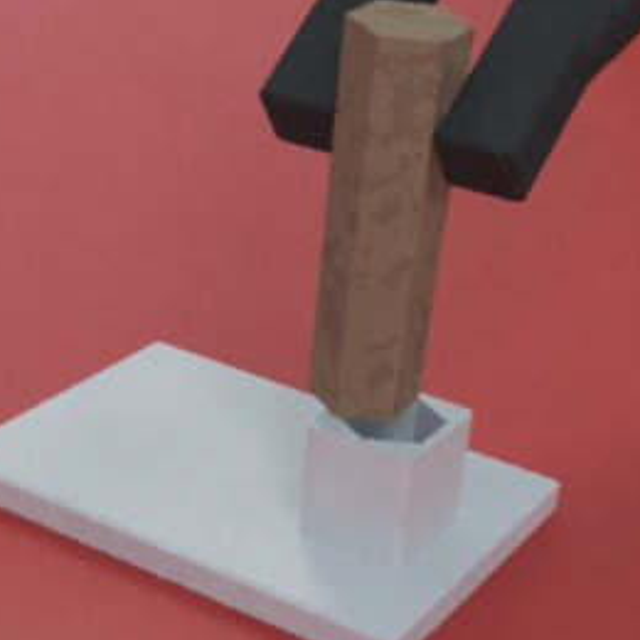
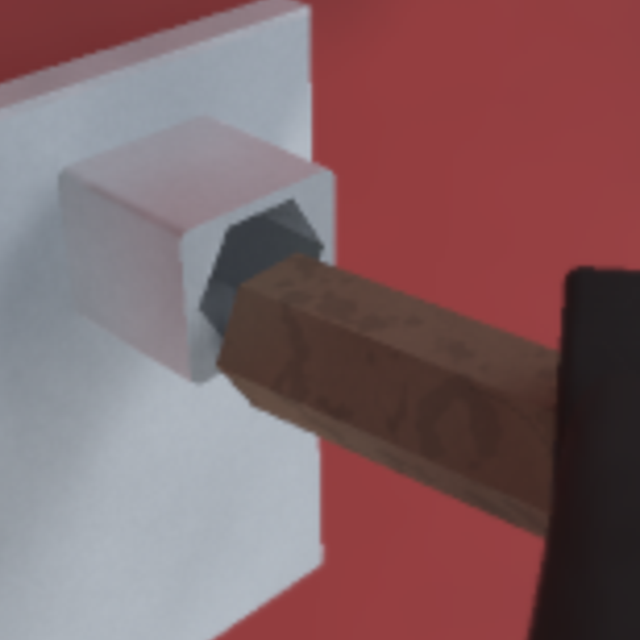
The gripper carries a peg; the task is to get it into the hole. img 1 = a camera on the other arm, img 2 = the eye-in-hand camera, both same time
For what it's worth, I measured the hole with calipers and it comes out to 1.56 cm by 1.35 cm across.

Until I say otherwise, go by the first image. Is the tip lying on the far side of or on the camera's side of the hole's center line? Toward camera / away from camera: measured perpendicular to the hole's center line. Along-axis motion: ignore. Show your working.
The first image: tip at [363, 394], hole at [391, 417]
The second image: tip at [274, 329], hole at [263, 276]
Let g be the gap along the axis, d the offset away from the first image's camera, and s the offset to the right in the first image
s ≈ -4.1 mm
In the first image it looks 2.8 mm out along the axis: 0.89 g + 0.46 d + 0.01 s = 2.8
In the second image it looks 4.0 mm across the axis (down is positive): 0.94 d - 0.35 s = 4.0
Solving: g = 1.8 mm, d = 2.7 mm
So: Far side
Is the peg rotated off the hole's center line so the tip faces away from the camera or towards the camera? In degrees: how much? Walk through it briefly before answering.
If it were straight, the peg would be seen about 63° from end-on
It's seen about 59° from end-on
Its tail end leans 63 - 59 = 4° towards the camera, so its tip points away from the camera
So: 4 degrees away
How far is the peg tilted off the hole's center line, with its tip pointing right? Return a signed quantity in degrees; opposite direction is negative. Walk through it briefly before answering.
Tip at [363, 394]
50 mm back along its center line: [409, 27]
If it were straight, that would be at [401, 17]
The difference has a component of 9.9 px right
At about 8.52 px/mm, that's 9.9 / 8.52 = 1.2 mm
Its tail end leans asin(1.2 / 50) = 1° that way, so its tip points left
So: -1
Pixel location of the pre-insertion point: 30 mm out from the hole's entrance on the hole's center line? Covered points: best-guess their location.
[415, 204]
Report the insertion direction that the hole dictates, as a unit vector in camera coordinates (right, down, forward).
[-0.07, 0.84, 0.54]
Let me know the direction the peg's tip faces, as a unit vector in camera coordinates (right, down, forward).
[-0.08, 0.79, 0.60]
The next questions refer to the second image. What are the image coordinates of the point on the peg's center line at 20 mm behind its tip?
[442, 399]
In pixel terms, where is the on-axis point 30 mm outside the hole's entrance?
[512, 406]
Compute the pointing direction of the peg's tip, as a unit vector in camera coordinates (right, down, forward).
[-0.82, -0.29, 0.49]
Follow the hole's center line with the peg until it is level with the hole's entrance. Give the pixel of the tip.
[261, 322]
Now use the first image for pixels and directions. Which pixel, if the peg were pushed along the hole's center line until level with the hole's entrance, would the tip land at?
[361, 405]
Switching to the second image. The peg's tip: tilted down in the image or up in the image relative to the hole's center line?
Down
